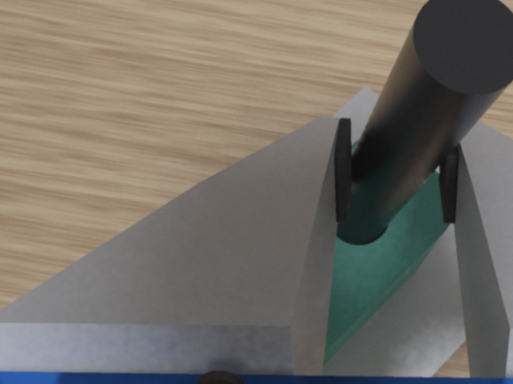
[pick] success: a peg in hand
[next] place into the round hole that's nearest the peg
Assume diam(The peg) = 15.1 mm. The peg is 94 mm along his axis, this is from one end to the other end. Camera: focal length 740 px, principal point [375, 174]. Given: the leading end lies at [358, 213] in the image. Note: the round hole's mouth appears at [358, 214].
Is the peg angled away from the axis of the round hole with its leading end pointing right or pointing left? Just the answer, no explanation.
Left
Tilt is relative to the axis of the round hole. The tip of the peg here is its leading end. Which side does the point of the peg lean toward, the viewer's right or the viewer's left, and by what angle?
The viewer's left, 6°
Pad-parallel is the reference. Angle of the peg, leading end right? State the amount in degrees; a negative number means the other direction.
-11
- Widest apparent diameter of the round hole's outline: 64 px
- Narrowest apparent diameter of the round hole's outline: 62 px
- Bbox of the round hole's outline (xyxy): [327, 183, 390, 245]
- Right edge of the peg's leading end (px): [387, 214]
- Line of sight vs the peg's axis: 16°
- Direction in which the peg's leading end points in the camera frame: [-0.17, 0.28, 0.94]
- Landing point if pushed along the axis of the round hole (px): [357, 214]
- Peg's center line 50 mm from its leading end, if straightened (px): [369, 149]
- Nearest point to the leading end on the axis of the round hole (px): [359, 213]
